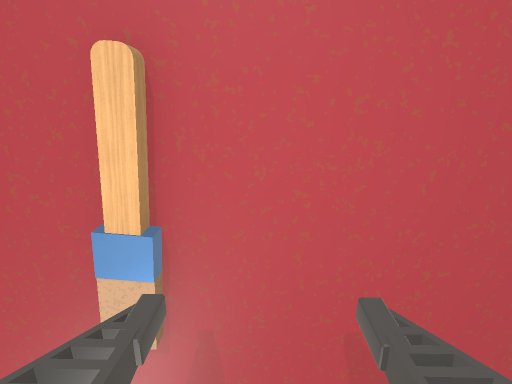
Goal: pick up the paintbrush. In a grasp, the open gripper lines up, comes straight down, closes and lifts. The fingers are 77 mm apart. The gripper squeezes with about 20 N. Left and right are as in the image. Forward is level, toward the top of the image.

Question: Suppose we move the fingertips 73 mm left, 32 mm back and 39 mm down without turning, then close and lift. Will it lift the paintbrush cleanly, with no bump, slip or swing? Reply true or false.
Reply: true

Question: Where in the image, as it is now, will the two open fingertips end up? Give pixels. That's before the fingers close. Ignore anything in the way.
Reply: (67, 305) and (200, 307)

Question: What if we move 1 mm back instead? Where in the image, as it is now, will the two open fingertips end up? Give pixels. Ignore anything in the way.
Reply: (166, 307) and (356, 310)

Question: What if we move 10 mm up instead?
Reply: (157, 324) and (365, 327)
